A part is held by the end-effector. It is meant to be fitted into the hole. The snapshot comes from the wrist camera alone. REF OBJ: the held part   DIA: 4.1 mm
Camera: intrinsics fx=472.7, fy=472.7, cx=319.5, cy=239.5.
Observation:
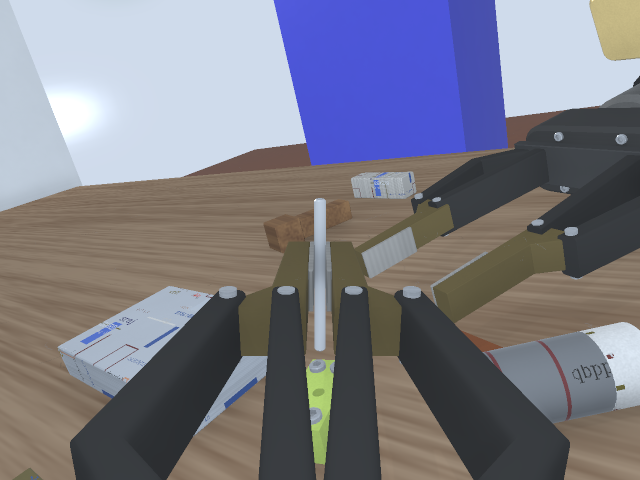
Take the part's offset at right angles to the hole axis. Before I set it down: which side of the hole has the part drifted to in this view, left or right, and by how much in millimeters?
Right, 5 millimeters
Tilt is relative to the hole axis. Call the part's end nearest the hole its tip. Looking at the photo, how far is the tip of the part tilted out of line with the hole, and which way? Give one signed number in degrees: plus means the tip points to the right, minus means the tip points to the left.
-13°
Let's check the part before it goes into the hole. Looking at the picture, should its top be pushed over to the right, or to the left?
Left
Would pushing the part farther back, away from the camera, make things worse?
Yes
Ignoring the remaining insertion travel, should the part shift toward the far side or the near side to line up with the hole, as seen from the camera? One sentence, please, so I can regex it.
It should shift toward the near side.
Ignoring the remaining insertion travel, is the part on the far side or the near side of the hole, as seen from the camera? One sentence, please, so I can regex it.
It is on the far side.
